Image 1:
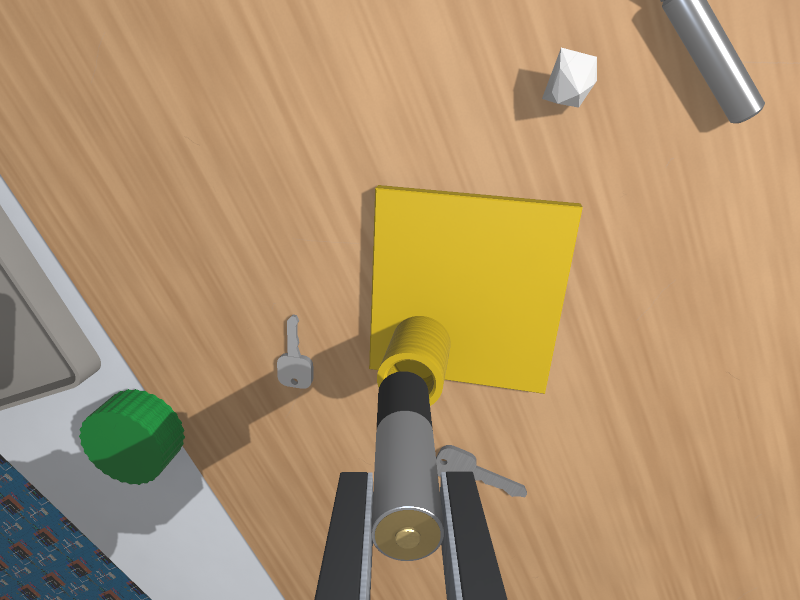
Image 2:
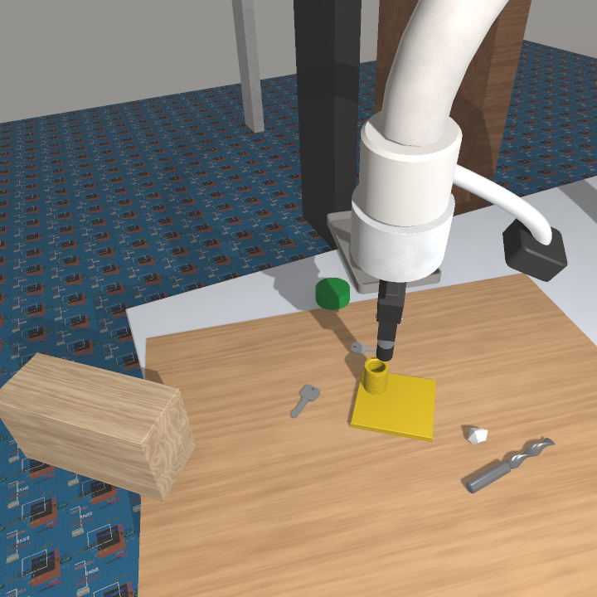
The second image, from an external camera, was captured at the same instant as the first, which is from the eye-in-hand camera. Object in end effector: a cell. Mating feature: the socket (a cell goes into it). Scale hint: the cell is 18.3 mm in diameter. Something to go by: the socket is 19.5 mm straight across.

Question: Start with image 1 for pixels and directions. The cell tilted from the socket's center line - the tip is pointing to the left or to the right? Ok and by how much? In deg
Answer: Left, 10°

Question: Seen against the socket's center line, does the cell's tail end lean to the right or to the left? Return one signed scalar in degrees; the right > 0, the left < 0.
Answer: 10

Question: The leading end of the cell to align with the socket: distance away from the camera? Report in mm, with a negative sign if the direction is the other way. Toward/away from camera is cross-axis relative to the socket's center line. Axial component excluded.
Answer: 7.6

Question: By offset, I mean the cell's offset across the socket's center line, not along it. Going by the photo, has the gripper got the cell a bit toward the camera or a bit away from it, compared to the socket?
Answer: A bit toward the camera, 7.6 mm.

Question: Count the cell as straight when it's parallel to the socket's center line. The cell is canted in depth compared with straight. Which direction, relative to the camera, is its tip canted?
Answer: Away from the camera

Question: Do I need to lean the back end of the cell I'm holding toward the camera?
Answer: No.
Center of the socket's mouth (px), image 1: (409, 382)
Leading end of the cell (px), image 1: (403, 392)
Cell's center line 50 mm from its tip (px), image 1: (406, 491)
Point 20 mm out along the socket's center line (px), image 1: (401, 411)
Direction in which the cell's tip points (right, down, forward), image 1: [-0.01, -0.38, 0.92]
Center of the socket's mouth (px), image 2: (376, 365)
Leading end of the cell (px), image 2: (384, 355)
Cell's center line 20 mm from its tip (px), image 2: (385, 344)
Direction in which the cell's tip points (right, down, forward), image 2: [0.06, 0.65, 0.76]
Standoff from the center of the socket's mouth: 18.8 mm
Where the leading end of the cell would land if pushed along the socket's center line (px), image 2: (383, 366)
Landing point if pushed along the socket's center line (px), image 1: (411, 366)

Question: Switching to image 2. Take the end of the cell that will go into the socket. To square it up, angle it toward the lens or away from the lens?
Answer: Toward the lens

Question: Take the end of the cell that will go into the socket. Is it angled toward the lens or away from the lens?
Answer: Away from the lens
